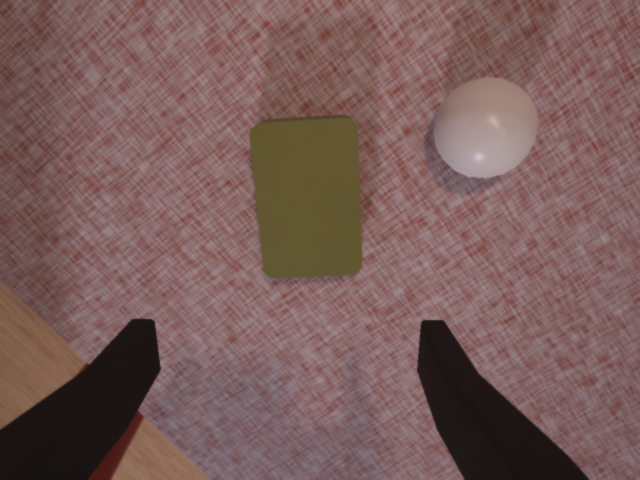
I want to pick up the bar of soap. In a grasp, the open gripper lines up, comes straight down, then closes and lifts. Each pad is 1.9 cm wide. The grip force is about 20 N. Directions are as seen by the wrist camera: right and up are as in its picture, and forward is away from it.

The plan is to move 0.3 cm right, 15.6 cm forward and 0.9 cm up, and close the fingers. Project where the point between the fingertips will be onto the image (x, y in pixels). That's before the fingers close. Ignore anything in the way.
(310, 276)

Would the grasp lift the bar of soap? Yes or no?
No

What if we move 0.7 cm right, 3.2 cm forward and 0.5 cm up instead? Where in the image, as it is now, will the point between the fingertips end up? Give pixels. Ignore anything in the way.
(313, 312)

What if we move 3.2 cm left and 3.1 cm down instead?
(185, 446)
